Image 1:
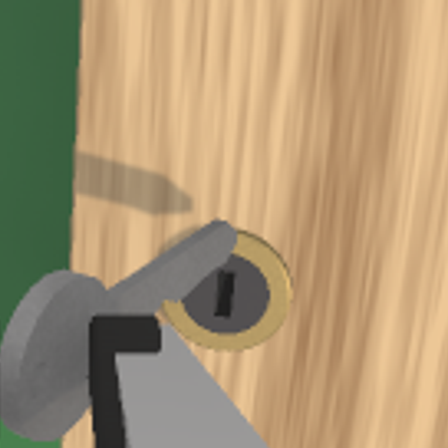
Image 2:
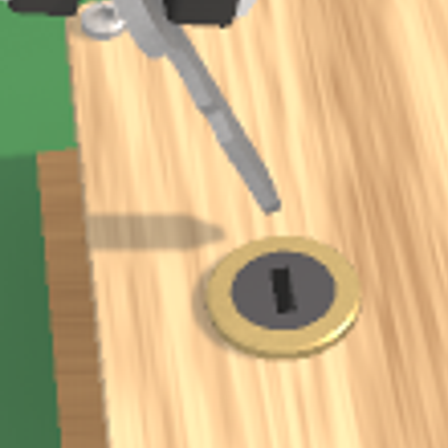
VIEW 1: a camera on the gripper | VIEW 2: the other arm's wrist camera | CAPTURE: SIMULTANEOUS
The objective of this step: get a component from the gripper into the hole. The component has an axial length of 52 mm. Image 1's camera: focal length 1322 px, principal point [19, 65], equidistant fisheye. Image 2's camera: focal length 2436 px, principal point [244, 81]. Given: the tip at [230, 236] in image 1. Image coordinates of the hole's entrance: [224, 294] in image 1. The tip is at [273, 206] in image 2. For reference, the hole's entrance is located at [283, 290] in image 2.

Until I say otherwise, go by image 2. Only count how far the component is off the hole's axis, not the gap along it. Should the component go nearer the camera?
Yes
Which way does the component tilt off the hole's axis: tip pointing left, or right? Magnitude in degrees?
right, 20°
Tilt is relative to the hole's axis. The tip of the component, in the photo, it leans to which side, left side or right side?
right
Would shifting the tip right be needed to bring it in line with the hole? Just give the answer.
yes
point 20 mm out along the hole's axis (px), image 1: [205, 361]
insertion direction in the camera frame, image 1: [0.26, -0.27, 0.93]
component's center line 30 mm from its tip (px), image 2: [176, 46]
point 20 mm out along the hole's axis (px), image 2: [278, 175]
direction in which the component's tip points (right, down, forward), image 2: [0.38, 0.64, 0.66]
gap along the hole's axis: 4 mm
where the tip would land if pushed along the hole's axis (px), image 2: [274, 226]
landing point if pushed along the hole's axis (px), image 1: [233, 226]
